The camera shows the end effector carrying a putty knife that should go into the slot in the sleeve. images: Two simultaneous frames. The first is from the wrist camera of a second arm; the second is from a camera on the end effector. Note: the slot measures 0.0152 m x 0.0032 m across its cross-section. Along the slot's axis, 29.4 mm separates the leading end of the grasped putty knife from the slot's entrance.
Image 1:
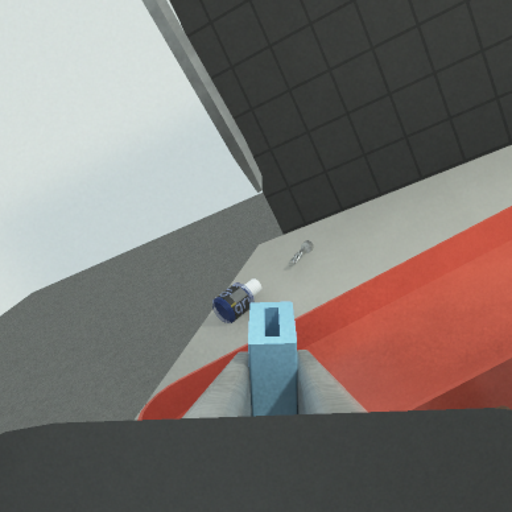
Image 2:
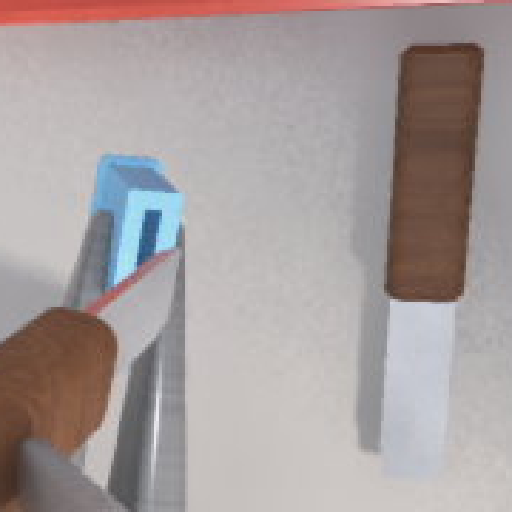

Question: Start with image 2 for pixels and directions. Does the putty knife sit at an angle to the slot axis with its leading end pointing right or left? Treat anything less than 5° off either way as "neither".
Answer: right
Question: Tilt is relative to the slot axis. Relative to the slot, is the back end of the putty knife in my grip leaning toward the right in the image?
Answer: No
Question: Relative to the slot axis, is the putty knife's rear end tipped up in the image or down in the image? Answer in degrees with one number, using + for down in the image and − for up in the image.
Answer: +1
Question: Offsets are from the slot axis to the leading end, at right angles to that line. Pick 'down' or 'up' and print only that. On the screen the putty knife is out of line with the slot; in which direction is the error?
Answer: up
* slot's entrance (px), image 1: (271, 321)
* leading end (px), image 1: (259, 183)
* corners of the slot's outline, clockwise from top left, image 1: (264, 307), (278, 307), (280, 336), (264, 336)
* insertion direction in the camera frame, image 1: [0.02, 0.91, 0.40]
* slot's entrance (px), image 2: (146, 251)
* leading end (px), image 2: (171, 283)
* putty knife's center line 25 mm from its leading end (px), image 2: (120, 327)
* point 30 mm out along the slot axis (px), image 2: (179, 295)
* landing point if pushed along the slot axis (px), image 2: (139, 240)
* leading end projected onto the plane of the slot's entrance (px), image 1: (264, 318)
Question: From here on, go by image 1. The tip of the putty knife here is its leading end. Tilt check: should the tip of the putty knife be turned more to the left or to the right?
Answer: left
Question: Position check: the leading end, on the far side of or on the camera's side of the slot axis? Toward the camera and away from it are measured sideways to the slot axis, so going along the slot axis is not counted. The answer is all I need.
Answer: far side
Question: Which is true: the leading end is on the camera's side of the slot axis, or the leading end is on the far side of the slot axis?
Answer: far side
